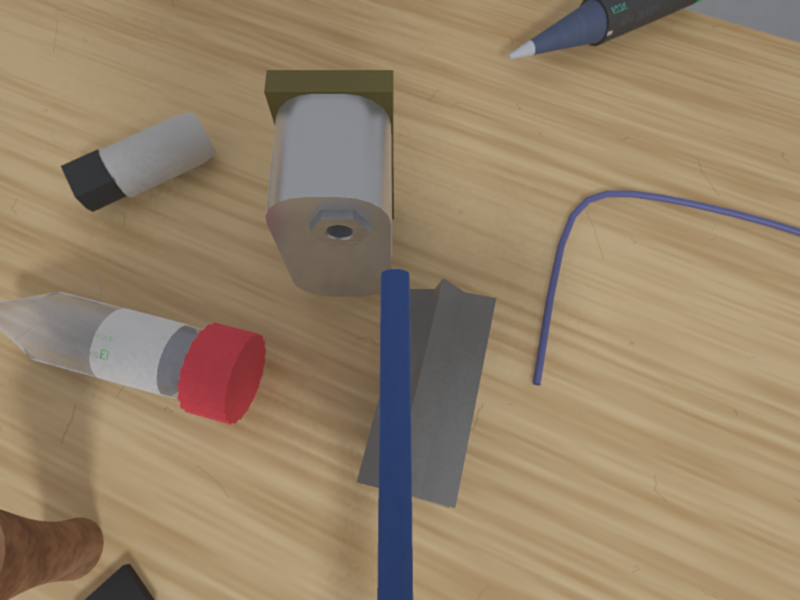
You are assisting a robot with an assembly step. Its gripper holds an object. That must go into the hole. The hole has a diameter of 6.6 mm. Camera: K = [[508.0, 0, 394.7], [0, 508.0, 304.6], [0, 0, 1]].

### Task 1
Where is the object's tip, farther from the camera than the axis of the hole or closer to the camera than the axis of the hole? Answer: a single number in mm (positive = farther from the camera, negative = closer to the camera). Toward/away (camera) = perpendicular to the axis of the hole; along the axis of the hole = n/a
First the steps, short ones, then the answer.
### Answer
Tip at [395, 274], hole at [339, 232]
Gap along the axis ≈ 16.9 mm
Pushed straight in, it lands at [395, 208]
Its miss has a component of 26.6 px closer to the camera
Scale that way ≈ 2.17 px/mm
Offset = 26.6 / 2.17 = 12.3 mm
Answer: -12.3
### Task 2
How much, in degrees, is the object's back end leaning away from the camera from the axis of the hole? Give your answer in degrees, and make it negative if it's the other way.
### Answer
+1
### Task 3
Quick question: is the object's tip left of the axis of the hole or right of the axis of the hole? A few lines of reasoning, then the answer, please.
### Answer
Tip at [395, 274], hole at [339, 232]
Gap along the axis ≈ 16.9 mm
Pushed straight in, it lands at [395, 208]
Its miss has a component of 54.8 px right
Scale that way ≈ 4.18 px/mm
Offset = 54.8 / 4.18 = 13.1 mm
Answer: Right
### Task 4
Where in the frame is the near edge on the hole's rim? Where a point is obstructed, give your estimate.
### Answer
[339, 226]
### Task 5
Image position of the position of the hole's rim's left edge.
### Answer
[326, 232]
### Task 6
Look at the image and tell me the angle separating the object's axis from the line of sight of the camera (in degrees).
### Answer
66°
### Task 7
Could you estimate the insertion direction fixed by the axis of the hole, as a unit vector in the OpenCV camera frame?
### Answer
[0.00, -0.93, 0.37]
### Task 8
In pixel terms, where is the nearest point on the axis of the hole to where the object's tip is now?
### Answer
[336, 295]
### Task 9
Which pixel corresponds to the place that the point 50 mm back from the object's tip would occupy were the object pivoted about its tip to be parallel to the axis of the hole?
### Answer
[395, 526]
